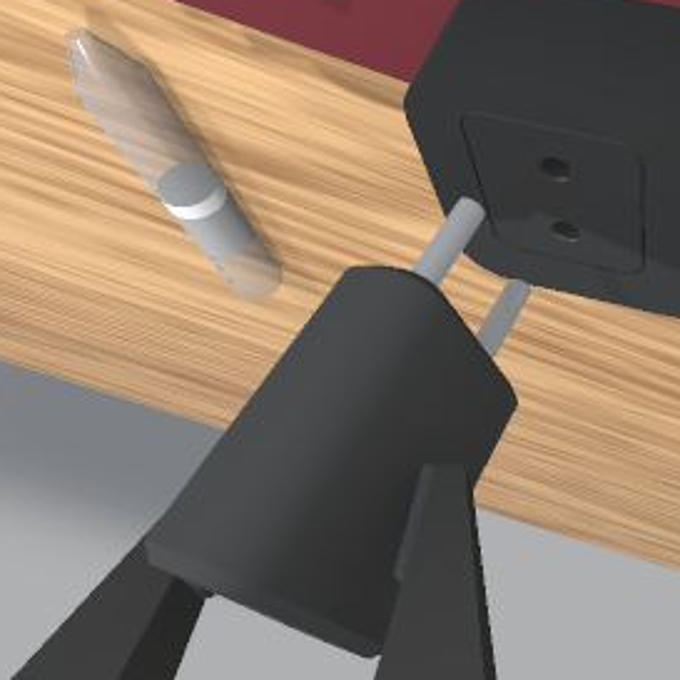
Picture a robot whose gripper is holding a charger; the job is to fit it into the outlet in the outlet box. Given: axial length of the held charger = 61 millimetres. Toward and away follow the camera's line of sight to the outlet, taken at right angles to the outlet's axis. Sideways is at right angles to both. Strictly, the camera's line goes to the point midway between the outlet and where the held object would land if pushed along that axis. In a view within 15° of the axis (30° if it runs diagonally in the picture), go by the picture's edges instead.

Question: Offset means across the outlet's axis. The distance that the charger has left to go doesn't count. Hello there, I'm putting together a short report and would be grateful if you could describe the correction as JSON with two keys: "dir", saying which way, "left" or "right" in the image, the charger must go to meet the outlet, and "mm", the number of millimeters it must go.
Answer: {"dir": "right", "mm": 6.9}
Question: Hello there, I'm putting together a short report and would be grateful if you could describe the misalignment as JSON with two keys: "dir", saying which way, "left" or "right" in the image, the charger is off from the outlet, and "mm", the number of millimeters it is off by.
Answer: {"dir": "left", "mm": 6.9}
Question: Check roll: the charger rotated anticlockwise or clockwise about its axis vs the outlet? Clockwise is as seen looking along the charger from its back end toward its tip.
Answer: Anticlockwise
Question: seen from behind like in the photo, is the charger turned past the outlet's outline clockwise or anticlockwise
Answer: anticlockwise
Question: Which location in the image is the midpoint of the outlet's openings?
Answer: [560, 202]
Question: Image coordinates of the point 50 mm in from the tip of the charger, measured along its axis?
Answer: [322, 532]
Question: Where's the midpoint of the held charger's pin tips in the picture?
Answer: [498, 247]
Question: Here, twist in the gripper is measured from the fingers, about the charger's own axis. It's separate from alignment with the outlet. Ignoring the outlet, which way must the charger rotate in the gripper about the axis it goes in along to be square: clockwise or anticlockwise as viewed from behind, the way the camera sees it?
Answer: clockwise
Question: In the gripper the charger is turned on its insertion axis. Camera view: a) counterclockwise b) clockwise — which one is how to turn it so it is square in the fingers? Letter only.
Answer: b
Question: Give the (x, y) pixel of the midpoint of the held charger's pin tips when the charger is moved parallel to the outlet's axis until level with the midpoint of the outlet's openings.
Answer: [537, 158]
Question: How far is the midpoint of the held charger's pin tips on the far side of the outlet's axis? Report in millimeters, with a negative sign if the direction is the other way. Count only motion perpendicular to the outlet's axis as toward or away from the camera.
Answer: -9.6
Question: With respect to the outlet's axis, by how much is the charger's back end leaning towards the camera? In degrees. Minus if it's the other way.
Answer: 1
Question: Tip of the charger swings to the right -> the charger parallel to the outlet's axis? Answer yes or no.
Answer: No
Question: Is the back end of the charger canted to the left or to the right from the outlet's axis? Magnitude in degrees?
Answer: Left, 7°
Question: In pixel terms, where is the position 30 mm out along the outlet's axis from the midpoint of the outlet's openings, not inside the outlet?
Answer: [506, 338]
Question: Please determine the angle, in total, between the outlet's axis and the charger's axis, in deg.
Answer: 7°
